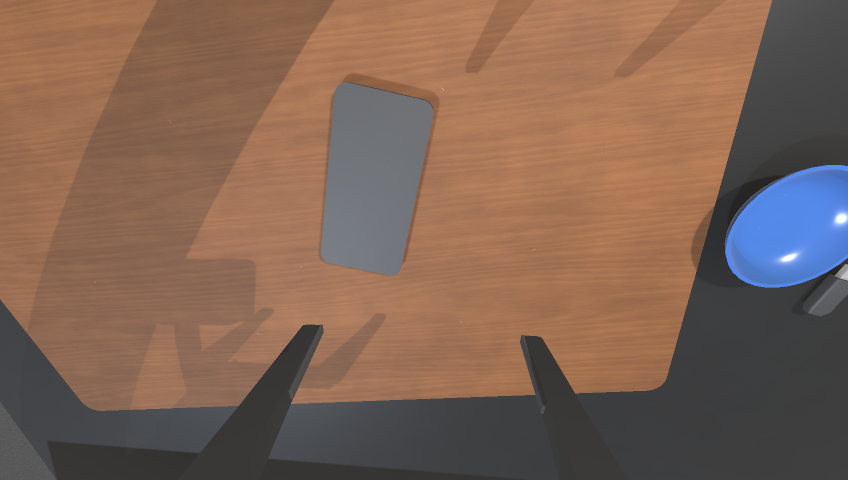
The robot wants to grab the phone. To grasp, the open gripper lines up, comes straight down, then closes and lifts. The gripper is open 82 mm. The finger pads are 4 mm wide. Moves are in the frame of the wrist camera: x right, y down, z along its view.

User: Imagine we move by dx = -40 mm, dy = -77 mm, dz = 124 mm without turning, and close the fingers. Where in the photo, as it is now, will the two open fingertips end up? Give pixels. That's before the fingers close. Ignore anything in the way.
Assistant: (319, 188) and (423, 192)

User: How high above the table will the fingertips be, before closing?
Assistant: 5 mm

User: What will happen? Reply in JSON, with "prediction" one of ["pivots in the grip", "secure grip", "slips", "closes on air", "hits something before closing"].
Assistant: {"prediction": "secure grip"}

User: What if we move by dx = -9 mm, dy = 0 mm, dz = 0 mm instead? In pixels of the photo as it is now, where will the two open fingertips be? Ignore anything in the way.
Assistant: (301, 328) and (498, 338)

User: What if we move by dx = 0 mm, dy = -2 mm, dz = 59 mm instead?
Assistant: (353, 298) and (491, 305)

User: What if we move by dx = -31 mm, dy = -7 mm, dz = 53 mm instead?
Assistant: (297, 292) and (440, 299)

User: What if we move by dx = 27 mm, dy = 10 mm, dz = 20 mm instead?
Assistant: (392, 338) and (565, 347)

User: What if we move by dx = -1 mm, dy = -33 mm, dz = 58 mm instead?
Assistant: (350, 246) and (490, 253)

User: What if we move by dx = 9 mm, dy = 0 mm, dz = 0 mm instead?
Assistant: (344, 328) and (541, 338)

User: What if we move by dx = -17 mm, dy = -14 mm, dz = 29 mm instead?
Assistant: (307, 285) and (470, 292)
